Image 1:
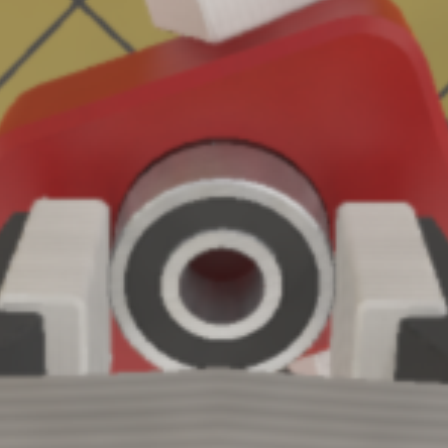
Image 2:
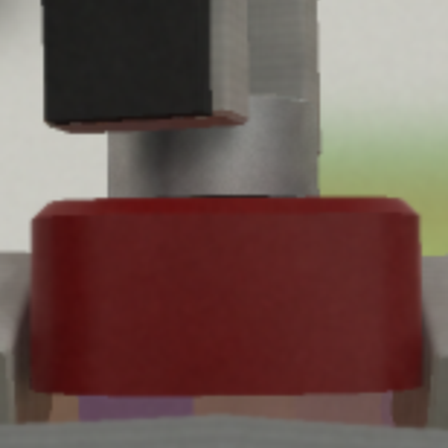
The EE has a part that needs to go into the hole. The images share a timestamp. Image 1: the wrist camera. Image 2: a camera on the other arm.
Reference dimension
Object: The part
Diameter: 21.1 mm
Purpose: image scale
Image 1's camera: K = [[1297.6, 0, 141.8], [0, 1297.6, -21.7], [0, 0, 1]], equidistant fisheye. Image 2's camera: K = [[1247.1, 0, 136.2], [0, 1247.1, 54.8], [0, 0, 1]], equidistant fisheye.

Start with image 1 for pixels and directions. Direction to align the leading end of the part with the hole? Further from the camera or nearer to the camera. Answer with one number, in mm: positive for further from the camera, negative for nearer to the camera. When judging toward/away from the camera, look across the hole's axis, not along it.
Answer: 0.0
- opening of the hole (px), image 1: (222, 239)
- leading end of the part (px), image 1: (222, 244)
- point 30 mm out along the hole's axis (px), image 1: (219, 391)
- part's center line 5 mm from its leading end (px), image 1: (222, 266)
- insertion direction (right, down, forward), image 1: [0.06, -0.21, 0.98]
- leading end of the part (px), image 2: (213, 204)
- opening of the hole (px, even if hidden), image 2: (213, 217)
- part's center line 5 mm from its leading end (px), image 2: (213, 154)
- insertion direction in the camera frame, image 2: [0.00, 0.98, -0.20]
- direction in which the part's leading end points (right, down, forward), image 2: [0.00, 0.98, -0.20]
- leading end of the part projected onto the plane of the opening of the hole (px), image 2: (213, 217)
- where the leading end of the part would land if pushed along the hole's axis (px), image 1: (222, 239)
